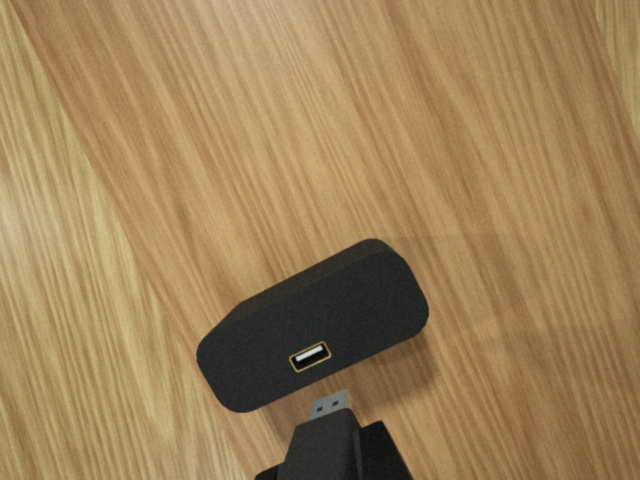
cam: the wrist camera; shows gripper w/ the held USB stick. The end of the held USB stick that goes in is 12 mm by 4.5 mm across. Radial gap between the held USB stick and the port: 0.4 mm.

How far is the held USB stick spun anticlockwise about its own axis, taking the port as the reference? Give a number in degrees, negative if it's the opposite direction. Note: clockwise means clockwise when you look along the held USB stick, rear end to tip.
0
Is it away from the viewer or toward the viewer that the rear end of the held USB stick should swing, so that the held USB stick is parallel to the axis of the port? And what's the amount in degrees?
Toward, 3°
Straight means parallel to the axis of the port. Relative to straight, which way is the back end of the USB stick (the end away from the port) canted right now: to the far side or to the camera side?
Far side
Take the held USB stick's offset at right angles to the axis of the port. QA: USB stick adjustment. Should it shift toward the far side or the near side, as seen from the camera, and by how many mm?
Near side, 9 mm
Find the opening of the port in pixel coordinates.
(310, 356)
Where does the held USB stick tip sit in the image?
(333, 400)
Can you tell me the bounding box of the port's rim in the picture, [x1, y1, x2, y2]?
[289, 342, 330, 371]
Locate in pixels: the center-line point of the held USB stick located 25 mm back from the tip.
(320, 468)
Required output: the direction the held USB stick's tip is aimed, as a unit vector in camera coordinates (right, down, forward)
[0.17, -0.15, 0.97]
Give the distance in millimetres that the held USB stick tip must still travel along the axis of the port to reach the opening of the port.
8 mm
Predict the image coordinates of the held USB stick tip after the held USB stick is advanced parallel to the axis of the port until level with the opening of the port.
(333, 386)
